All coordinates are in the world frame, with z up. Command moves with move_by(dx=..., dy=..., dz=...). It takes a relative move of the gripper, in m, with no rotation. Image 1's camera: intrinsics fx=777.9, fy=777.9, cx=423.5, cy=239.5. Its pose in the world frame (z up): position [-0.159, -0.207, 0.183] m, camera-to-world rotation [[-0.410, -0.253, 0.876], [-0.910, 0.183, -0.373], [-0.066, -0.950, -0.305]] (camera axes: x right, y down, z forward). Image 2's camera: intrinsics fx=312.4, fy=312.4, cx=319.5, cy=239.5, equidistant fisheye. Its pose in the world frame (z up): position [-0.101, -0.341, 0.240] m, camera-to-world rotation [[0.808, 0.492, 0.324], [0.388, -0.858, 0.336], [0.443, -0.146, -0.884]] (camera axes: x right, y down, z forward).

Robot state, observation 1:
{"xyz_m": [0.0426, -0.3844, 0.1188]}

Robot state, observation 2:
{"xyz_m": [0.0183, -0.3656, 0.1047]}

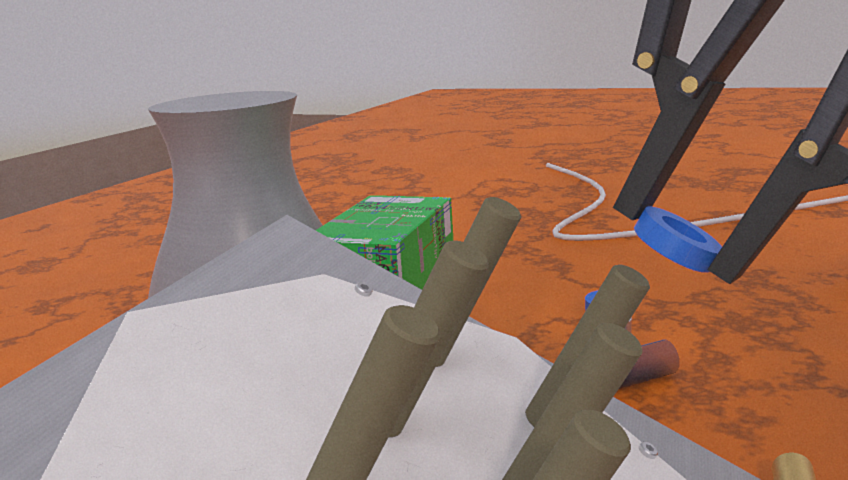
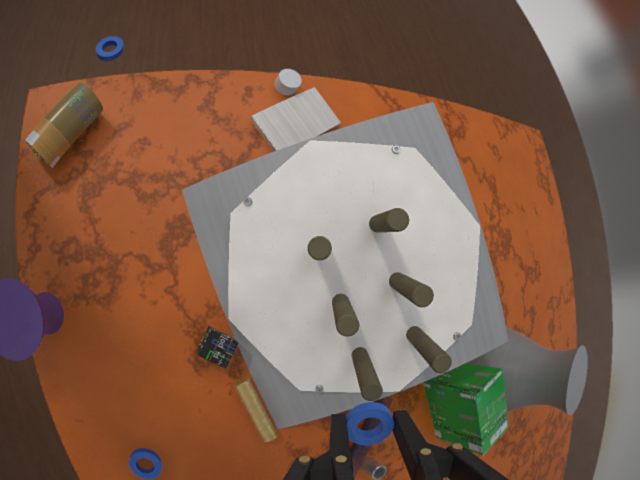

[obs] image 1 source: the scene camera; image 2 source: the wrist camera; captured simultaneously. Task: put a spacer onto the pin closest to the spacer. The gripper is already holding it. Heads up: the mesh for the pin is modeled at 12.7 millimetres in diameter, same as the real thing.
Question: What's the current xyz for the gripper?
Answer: [0.0183, -0.3656, 0.1047]
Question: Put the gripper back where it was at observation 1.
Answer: move_by(dx=0.0243, dy=-0.0188, dz=0.0141)
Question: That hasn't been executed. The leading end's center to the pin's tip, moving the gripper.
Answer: move_by(dx=-0.0012, dy=0.0159, dz=-0.0050)
